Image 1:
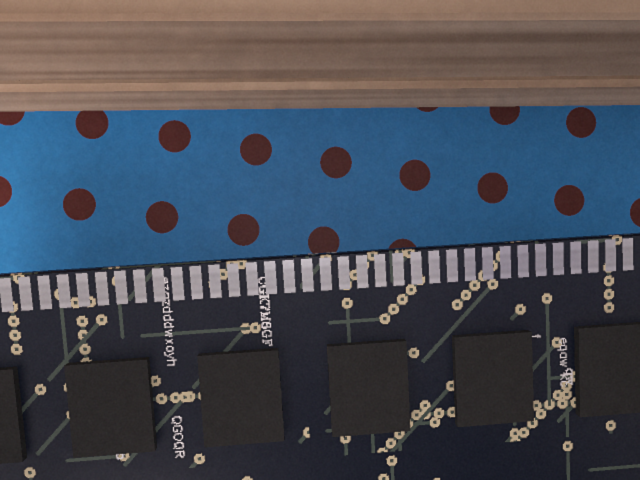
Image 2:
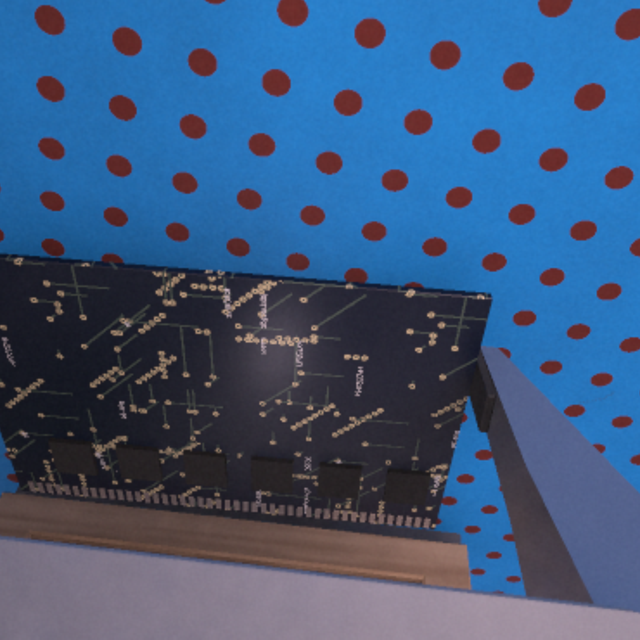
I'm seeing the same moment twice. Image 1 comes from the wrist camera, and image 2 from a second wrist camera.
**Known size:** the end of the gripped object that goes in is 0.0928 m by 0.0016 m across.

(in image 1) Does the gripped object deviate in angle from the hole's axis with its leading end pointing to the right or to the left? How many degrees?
Left, 2 deg
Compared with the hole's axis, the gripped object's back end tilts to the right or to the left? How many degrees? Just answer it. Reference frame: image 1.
Right, 2 deg
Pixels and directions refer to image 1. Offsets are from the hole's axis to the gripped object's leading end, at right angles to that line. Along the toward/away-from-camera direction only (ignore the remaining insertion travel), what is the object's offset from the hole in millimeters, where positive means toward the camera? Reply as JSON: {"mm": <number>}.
{"mm": -4.2}
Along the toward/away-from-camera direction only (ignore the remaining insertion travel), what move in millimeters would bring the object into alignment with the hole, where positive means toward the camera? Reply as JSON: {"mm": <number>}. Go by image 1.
{"mm": 4.2}
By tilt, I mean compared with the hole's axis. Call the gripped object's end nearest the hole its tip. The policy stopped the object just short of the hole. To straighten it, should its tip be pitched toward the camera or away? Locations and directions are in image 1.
Its tip should be pitched away from the camera.
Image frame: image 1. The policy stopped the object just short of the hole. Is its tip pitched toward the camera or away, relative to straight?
Its tip is pitched toward the camera.
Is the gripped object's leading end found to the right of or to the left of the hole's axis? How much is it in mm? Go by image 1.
Left, 0.2 mm
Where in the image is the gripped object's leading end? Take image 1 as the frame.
[327, 253]
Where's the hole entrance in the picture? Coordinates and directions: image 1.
[326, 83]
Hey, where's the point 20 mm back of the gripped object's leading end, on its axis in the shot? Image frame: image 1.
[337, 428]
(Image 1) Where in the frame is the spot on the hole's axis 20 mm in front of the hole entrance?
[330, 278]
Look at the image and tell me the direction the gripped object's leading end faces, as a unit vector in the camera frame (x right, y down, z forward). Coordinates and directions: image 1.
[-0.06, -0.99, -0.09]
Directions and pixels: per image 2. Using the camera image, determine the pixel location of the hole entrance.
[224, 561]
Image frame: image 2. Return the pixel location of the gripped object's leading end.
[227, 507]
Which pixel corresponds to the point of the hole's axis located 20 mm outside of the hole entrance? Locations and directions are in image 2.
[223, 519]
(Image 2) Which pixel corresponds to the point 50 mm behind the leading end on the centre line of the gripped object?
[216, 344]
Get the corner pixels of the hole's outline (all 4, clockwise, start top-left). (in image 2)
[35, 533], [417, 577], [418, 590], [29, 545]
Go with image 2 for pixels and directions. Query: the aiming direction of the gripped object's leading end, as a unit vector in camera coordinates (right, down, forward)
[-0.05, 0.84, 0.55]
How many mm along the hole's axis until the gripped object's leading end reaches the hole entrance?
17.4 mm
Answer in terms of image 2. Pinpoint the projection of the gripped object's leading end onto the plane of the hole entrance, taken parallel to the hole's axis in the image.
[228, 543]
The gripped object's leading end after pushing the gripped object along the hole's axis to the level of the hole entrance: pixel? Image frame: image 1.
[324, 94]
